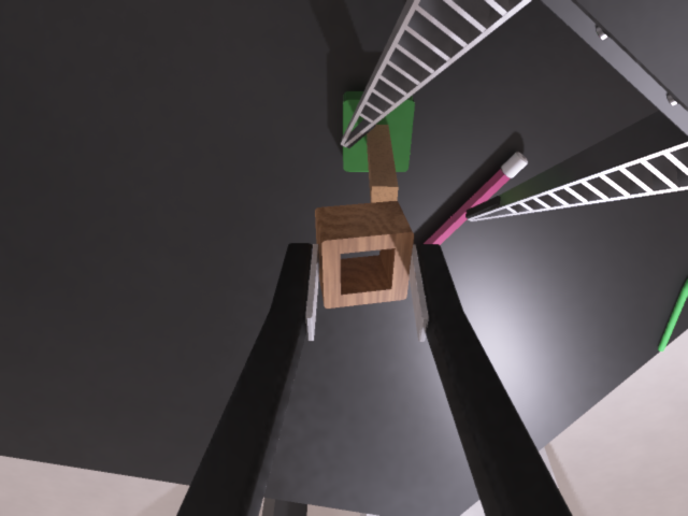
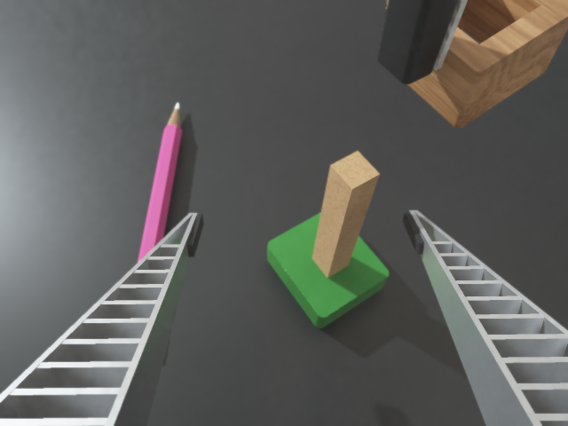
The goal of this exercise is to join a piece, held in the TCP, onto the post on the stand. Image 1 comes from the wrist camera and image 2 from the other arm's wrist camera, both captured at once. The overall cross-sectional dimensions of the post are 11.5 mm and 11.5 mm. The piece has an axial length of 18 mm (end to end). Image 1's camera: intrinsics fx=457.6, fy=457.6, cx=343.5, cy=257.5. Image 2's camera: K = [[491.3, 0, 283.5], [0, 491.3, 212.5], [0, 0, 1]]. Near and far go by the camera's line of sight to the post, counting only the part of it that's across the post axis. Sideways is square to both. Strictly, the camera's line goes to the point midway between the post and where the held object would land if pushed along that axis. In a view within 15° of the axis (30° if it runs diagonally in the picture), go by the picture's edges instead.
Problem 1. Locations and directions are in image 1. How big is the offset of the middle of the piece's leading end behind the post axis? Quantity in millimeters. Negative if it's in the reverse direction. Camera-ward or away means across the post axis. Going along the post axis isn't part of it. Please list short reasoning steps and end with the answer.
Image 1: leading end at [356, 238], post at [384, 198]
Image 2: leading end at [460, 64], post at [355, 169]
Let g be the gap along the axis, d the offset away from image 1's camera, and s the offset to the right in image 1
s ≈ -11.7 mm
In image 1 it looks 12.5 mm out along the axis: 0.53 g + 0.85 d + 0.05 s = 12.5
In image 2 it looks 18.1 mm across the axis (right is positive): -0.82 d - 0.57 s = 18.1
Solving: g = 47.0 mm, d = -13.9 mm
So: -13.9
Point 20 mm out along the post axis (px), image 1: [387, 224]
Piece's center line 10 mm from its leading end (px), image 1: [362, 255]
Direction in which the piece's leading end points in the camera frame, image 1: [-0.16, -0.62, 0.77]
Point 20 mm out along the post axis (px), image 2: [366, 127]
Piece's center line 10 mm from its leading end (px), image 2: [470, 32]
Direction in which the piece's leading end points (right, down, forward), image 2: [0.09, 0.45, 0.89]
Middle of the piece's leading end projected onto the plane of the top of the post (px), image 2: [410, 179]
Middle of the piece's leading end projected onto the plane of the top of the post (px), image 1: [355, 172]
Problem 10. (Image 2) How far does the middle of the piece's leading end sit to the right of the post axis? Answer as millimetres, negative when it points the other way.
17.8
